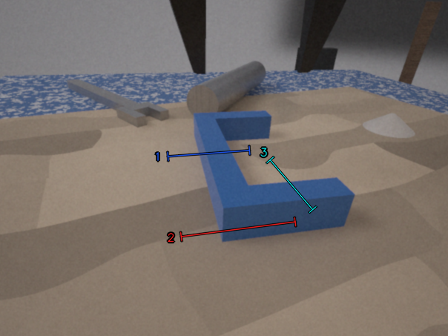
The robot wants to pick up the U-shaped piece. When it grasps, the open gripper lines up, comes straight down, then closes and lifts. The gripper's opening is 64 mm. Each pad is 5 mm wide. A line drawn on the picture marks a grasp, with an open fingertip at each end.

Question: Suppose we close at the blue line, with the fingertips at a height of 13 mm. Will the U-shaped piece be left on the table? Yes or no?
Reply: No
